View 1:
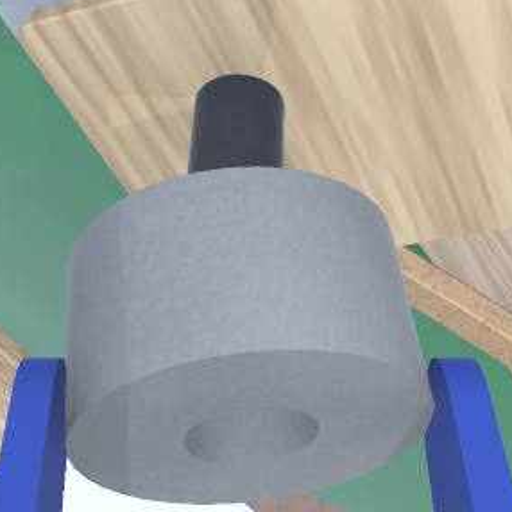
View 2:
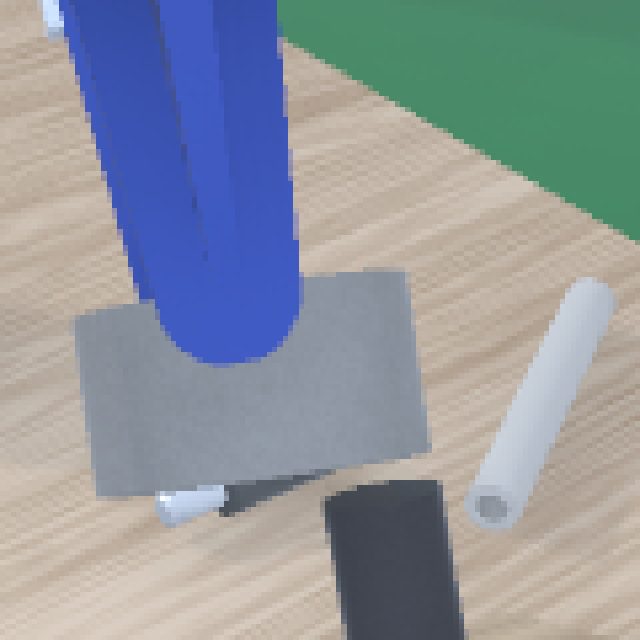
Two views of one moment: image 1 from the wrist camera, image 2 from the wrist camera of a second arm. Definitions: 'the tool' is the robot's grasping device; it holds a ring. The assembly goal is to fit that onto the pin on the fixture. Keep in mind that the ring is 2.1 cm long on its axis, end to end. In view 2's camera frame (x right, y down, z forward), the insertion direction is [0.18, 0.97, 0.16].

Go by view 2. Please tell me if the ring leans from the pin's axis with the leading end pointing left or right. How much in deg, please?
left, 1.7°

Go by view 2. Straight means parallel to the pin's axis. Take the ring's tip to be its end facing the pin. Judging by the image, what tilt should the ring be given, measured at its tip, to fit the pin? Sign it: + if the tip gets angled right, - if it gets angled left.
1.7°

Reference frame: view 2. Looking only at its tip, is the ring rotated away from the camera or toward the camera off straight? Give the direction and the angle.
Toward the camera, 9.2°
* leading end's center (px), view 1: (230, 261)
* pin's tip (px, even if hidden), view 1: (228, 288)
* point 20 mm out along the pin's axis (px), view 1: (219, 433)
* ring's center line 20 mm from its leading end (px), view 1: (250, 423)
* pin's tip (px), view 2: (381, 493)
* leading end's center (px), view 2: (263, 476)
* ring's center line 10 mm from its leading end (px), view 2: (251, 391)
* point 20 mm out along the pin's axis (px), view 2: (353, 327)
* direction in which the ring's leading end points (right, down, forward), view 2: [0.14, 0.99, 0.00]
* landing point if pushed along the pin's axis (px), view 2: (270, 514)
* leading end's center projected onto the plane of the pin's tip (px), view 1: (232, 230)

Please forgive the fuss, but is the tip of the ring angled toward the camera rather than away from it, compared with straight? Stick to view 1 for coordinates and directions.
Yes

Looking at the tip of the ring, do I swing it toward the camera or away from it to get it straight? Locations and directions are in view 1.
Away
